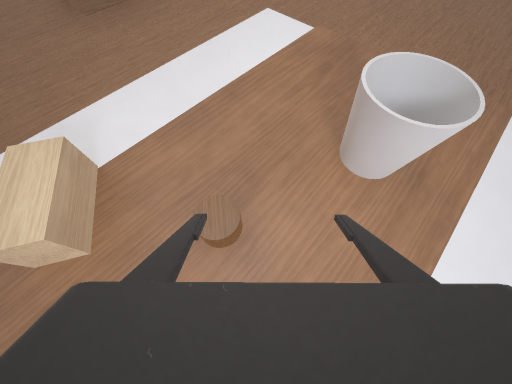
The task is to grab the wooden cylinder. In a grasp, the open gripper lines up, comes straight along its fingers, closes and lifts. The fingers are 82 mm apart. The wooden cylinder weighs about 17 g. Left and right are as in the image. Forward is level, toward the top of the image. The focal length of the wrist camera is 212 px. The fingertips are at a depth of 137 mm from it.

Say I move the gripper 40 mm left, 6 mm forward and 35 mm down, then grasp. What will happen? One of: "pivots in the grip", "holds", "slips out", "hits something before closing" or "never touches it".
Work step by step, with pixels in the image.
Open fingertips: (166, 224) and (268, 225)
Their height above the table: 18 mm
Way in: clear.
The fingers overlap it by 15 mm from their tips.
Width at the pads: 36 mm
Once gripped, the pads press on it about 15° from head-on.
Weight: about 17 g
Center of mass: (218, 221)
The pads can hold that.
Answer: holds

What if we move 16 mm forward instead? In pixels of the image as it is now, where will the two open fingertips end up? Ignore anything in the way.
(209, 193) and (330, 194)

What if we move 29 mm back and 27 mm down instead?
(210, 270) and (328, 270)
